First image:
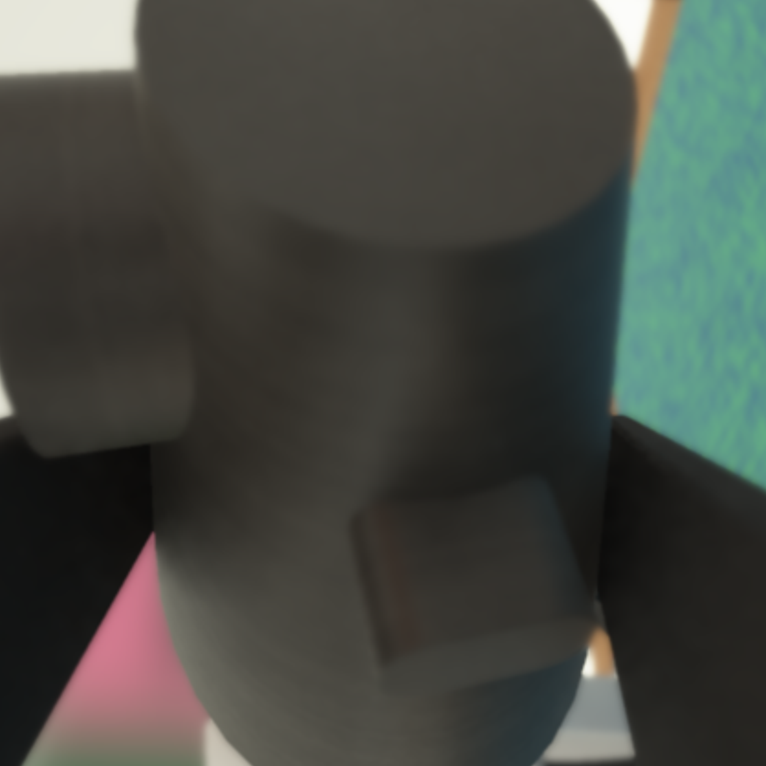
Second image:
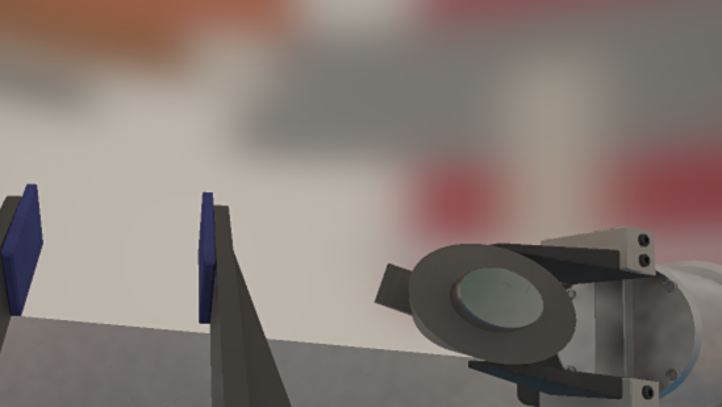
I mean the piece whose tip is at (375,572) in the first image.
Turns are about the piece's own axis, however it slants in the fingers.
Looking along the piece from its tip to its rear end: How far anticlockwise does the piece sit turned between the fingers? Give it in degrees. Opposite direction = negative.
-16

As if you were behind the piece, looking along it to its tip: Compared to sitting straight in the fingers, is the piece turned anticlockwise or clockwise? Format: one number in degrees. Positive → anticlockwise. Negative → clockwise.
16

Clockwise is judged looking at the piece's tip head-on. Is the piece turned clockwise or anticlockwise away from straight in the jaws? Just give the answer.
Clockwise

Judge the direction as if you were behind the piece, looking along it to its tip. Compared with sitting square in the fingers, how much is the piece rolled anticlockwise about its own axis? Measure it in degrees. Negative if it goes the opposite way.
16
